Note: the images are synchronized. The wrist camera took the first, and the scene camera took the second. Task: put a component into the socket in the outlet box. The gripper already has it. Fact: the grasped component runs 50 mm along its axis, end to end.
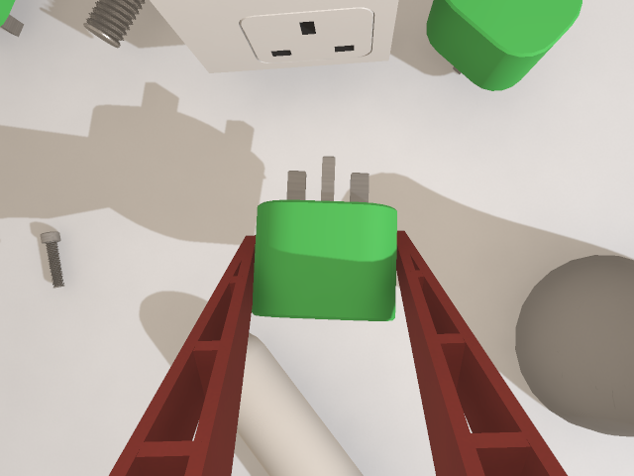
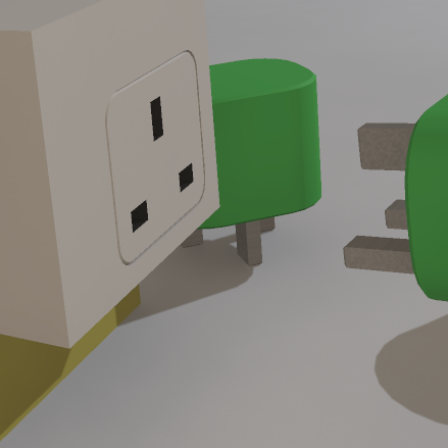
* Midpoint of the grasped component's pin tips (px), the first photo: (328, 165)
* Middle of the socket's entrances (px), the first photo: (310, 38)
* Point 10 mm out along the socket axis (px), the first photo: (311, 68)
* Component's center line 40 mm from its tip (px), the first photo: (324, 286)
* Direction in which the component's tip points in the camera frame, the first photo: [0.04, -0.99, 0.12]
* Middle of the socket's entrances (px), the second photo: (160, 153)
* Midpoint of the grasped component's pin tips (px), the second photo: (365, 184)
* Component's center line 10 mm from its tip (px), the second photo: (418, 186)
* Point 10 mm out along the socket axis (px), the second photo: (204, 157)
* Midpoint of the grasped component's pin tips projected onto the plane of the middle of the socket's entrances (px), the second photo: (170, 165)
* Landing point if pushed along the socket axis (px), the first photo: (323, 43)
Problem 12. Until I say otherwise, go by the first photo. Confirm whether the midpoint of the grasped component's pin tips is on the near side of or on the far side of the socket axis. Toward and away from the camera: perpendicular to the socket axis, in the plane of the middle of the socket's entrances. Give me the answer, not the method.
Far side
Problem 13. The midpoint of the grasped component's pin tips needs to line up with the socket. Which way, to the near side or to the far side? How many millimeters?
Near side, 3.9 mm
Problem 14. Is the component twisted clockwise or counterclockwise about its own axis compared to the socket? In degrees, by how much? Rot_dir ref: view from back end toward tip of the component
Clockwise, 3.7°
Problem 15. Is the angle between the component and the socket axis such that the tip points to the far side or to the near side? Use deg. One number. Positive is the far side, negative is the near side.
+4.7
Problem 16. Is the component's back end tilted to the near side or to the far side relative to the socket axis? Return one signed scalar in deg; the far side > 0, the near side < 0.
-4.7
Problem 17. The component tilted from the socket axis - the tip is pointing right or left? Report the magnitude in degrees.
Right, 4.3°
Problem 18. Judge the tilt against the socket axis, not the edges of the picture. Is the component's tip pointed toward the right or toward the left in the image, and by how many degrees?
Toward the right, 4.3°
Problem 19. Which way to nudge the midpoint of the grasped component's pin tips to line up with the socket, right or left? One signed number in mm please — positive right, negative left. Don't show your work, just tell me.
-4.5
